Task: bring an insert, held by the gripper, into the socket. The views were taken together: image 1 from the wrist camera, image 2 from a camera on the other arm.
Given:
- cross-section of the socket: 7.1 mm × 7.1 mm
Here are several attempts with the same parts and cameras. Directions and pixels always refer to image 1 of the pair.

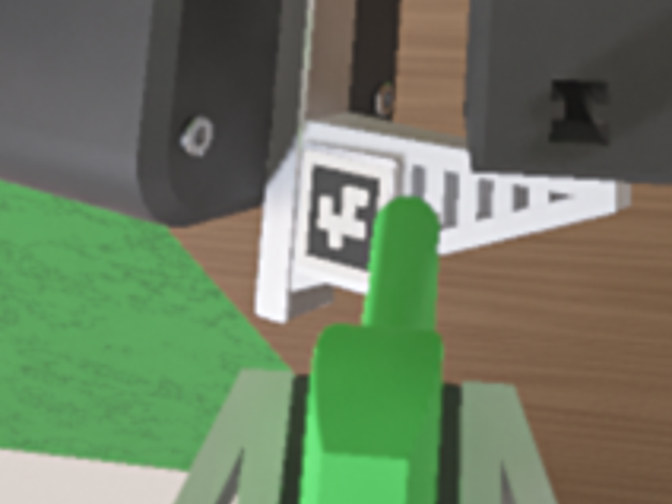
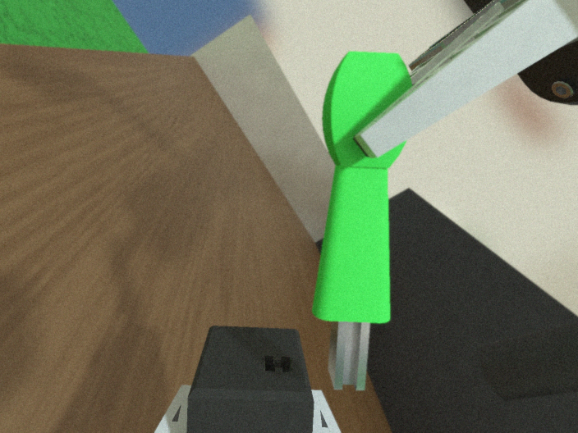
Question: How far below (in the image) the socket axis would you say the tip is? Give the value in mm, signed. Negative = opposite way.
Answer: 11.7
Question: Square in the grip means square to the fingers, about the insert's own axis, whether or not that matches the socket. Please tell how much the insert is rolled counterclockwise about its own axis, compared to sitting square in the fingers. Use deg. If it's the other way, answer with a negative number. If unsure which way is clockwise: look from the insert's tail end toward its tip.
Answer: 0
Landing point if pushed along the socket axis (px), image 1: (412, 219)

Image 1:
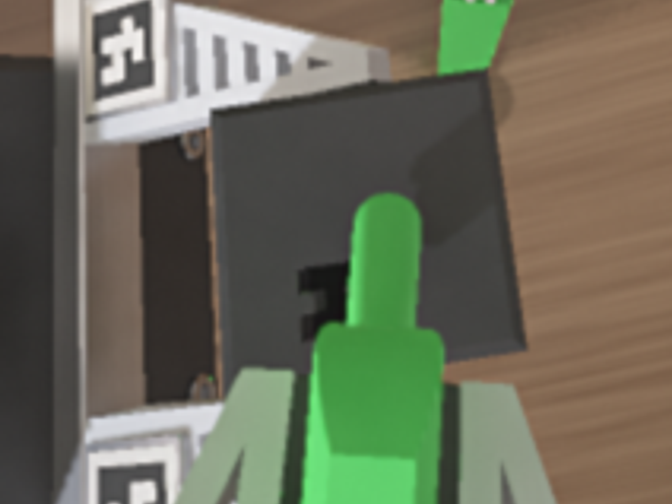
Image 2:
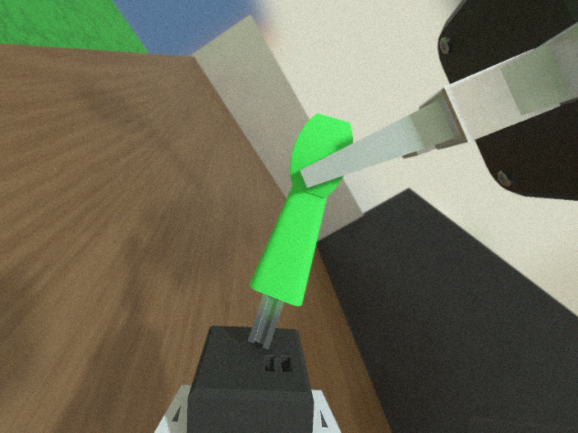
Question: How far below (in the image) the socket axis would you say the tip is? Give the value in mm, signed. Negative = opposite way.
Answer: -5.9
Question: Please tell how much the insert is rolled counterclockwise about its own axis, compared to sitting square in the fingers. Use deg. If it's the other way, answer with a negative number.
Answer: 0
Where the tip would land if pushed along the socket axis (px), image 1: (387, 238)

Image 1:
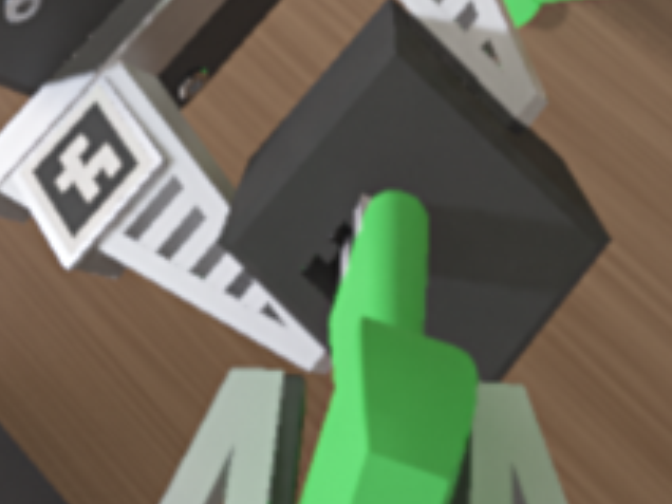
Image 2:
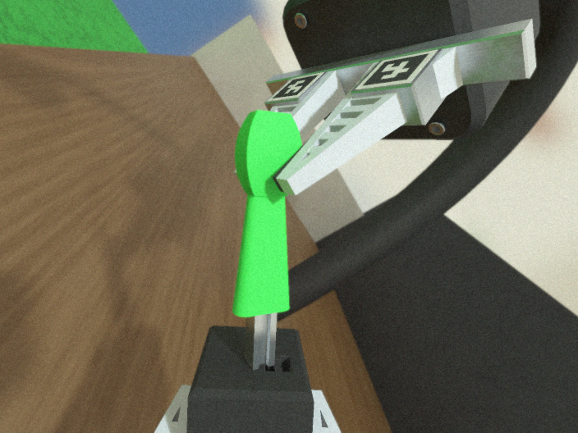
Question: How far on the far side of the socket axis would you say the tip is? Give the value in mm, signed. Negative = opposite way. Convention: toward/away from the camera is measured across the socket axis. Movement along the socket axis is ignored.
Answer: -3.8
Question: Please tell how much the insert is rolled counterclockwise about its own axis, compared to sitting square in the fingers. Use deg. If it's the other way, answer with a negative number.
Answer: -15
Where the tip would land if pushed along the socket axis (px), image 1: (379, 231)

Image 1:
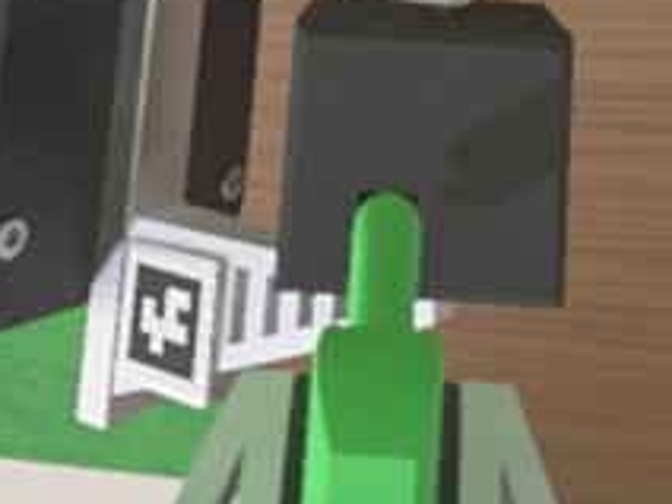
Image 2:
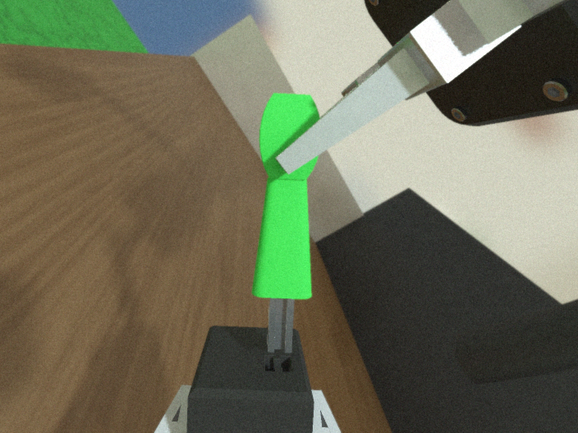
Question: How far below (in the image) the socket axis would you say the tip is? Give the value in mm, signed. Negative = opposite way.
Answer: 0.0
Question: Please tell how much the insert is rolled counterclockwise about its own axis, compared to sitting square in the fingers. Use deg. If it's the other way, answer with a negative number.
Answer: 0
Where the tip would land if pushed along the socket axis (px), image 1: (387, 227)

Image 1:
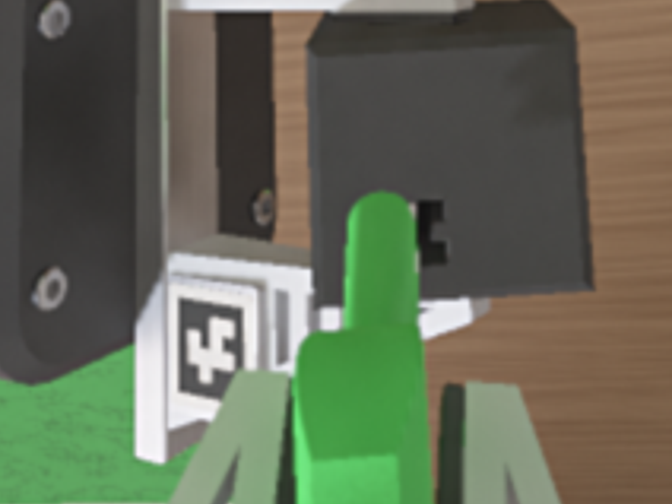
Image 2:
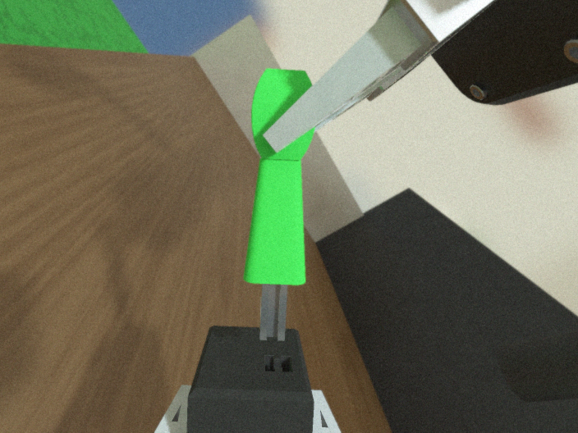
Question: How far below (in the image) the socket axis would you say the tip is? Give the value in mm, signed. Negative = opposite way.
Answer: -2.1
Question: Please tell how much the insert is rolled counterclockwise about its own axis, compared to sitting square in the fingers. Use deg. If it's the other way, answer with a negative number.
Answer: 8
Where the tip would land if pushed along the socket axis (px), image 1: (390, 213)

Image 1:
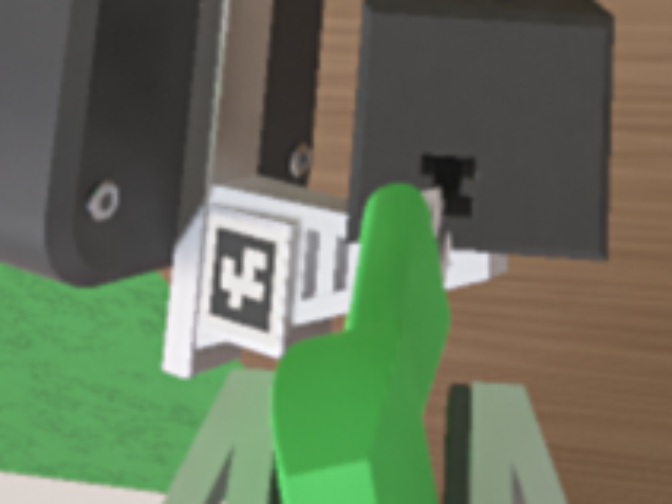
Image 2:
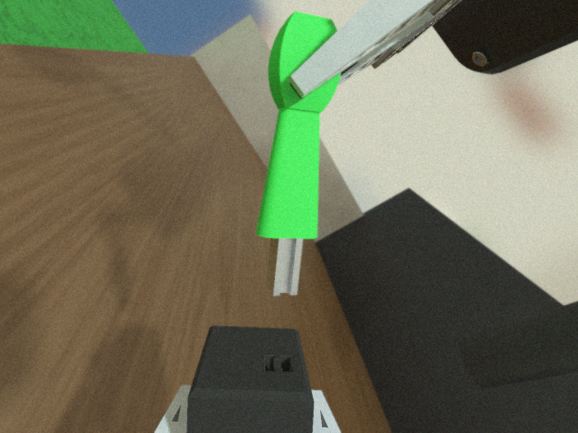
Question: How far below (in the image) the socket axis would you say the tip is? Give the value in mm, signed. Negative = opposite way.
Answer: -0.6
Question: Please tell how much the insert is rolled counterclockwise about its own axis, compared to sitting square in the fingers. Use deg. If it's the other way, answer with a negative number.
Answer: 16
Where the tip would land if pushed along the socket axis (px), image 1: (422, 180)
